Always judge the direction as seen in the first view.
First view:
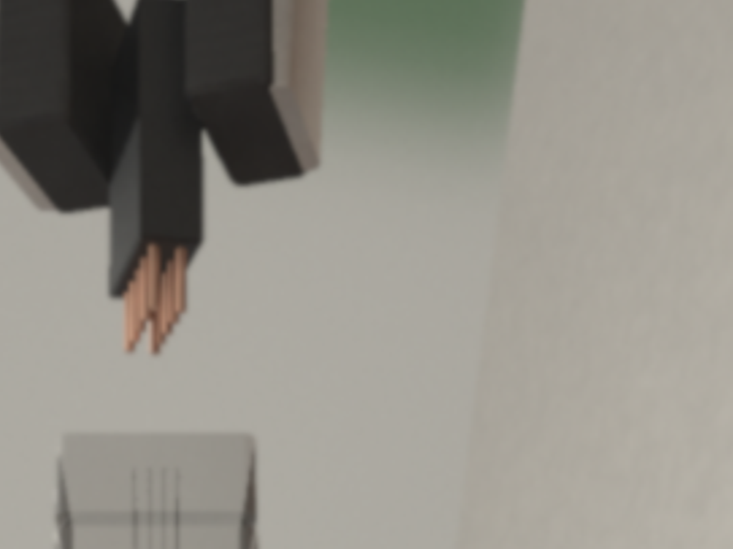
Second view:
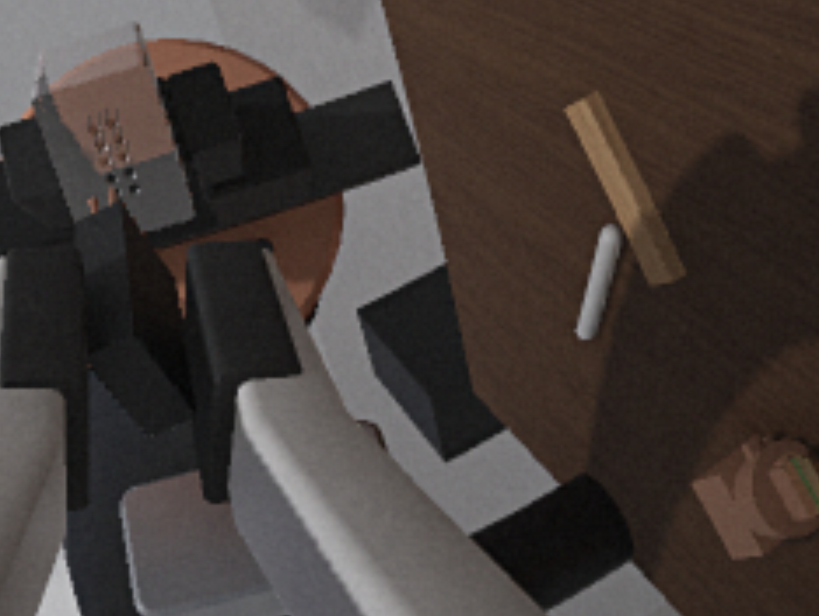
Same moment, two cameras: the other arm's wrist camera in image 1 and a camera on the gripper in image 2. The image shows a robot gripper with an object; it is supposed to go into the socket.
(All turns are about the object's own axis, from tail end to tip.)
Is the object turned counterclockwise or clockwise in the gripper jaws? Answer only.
clockwise

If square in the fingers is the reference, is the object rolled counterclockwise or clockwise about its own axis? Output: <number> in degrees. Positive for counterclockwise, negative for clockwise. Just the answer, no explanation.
-31
